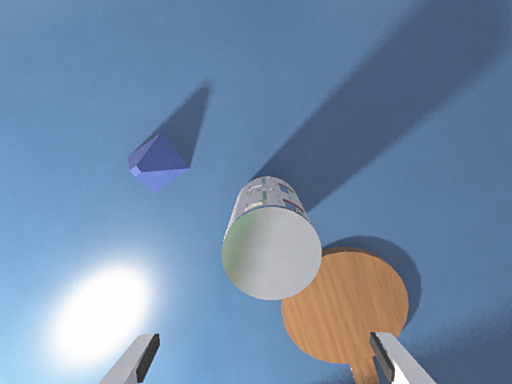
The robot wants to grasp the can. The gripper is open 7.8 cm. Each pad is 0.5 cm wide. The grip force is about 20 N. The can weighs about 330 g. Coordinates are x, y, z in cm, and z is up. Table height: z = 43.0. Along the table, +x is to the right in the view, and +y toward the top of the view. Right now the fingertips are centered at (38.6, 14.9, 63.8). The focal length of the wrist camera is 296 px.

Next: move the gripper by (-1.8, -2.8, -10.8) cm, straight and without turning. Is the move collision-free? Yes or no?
No
